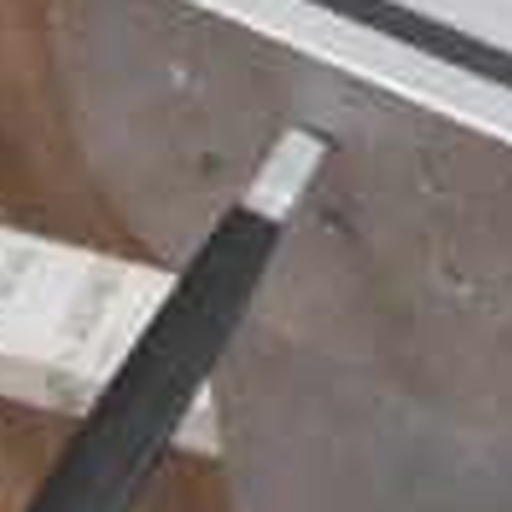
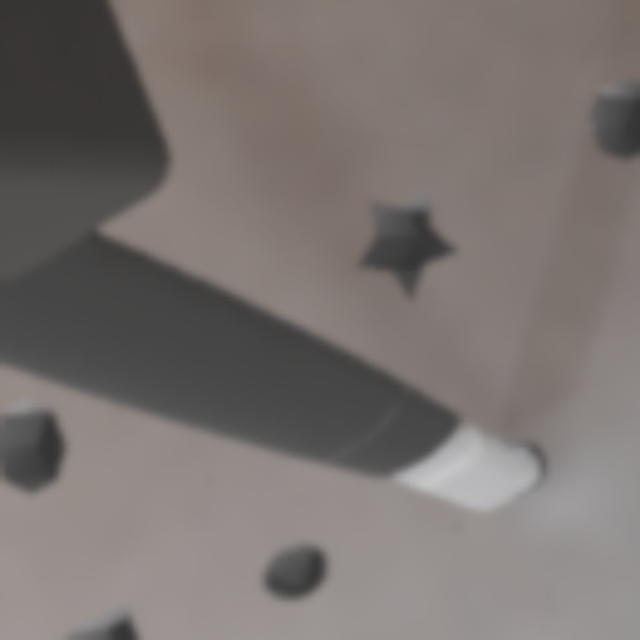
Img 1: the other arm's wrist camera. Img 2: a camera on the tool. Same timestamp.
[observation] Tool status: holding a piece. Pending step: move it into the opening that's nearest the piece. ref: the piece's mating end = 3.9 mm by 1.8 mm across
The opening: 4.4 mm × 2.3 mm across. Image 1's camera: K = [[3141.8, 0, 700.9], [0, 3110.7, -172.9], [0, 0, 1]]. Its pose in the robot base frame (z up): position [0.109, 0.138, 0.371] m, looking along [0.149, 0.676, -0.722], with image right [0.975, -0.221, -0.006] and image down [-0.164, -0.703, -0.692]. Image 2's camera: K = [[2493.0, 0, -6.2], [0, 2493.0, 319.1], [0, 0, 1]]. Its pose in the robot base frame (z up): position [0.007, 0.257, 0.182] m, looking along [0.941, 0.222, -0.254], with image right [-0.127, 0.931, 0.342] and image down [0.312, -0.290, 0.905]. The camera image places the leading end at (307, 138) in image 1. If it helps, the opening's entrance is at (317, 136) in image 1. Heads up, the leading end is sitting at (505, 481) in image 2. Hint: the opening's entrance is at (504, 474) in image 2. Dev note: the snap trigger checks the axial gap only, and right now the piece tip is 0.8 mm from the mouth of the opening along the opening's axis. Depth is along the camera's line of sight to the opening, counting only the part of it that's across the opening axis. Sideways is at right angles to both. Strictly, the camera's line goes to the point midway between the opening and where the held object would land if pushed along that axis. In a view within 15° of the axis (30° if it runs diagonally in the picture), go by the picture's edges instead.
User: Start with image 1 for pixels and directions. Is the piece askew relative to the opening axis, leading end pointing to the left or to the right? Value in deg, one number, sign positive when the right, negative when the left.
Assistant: -7
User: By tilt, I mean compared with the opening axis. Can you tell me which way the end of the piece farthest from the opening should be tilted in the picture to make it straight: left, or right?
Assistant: Left
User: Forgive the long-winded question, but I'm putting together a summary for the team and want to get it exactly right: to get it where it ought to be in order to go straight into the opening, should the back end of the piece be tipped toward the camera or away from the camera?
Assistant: Toward
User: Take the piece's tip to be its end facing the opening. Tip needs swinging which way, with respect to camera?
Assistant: Away from the camera.
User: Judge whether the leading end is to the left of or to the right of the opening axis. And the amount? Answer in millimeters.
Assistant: Left, 0.5 mm
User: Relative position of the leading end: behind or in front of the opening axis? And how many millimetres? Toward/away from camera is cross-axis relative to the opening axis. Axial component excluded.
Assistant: In front, 0.3 mm
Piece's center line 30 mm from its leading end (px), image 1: (110, 456)
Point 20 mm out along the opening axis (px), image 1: (173, 311)
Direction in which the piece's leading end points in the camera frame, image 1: [0.47, -0.80, 0.37]
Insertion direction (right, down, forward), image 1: [0.49, -0.63, 0.60]
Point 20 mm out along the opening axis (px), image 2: (277, 502)
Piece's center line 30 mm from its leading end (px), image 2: (71, 309)
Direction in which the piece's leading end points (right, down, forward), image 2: [0.68, 0.26, 0.69]
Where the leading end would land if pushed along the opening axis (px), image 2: (513, 480)
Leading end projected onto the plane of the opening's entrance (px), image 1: (313, 131)
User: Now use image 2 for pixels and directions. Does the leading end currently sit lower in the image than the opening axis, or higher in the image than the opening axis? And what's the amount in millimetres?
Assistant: Lower, 0.3 mm
